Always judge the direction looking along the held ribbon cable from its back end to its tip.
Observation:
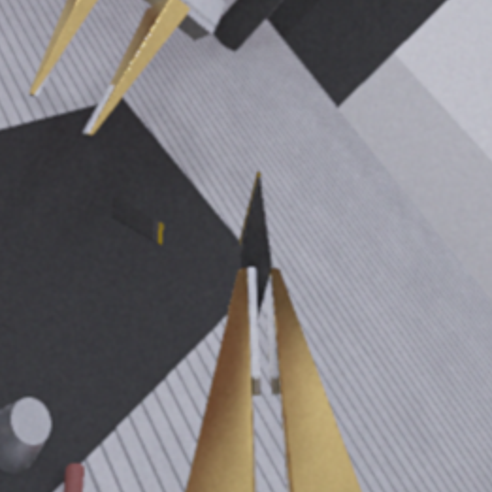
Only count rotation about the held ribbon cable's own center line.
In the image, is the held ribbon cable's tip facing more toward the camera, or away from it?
Away
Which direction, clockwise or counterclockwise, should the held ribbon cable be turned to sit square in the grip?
Counterclockwise
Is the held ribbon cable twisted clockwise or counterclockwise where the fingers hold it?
Clockwise
